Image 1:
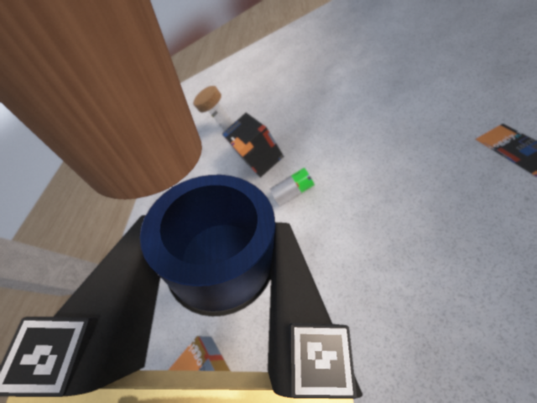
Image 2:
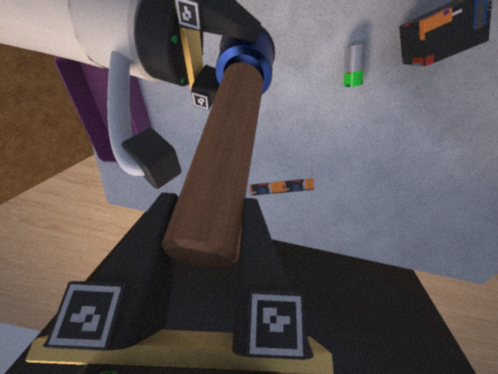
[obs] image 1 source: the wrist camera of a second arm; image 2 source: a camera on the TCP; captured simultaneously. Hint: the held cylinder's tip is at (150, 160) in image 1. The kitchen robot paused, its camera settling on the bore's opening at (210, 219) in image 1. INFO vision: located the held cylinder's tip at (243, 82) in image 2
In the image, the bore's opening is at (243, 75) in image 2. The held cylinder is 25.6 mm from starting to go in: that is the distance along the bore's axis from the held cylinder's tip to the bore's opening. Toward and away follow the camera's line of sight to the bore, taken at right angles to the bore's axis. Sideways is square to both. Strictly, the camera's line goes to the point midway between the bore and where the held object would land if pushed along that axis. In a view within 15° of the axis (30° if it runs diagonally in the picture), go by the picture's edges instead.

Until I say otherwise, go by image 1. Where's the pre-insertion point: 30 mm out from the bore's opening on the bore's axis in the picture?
(190, 153)
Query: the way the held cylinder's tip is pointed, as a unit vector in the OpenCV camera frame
[0.03, 0.58, 0.81]
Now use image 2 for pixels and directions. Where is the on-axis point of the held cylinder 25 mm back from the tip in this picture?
(237, 103)
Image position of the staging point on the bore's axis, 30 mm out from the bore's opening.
(239, 100)
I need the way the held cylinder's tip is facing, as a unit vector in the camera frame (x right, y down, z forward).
[0.12, -0.83, 0.55]
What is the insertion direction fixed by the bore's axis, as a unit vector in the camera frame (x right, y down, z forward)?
[0.08, -0.87, 0.48]
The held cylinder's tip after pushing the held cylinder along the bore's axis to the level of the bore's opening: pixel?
(246, 61)
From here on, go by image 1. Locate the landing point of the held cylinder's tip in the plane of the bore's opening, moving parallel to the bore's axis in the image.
(177, 215)
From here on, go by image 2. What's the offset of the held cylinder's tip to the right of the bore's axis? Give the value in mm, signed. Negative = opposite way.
0.5
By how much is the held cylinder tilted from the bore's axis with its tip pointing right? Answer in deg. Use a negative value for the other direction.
3
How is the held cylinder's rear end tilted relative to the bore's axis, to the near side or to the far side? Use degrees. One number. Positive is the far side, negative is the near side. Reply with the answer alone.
-4
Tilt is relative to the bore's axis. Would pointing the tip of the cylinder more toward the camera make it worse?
No
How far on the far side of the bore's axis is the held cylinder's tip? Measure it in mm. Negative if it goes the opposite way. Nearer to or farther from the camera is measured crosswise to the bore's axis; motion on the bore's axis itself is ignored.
-12.1
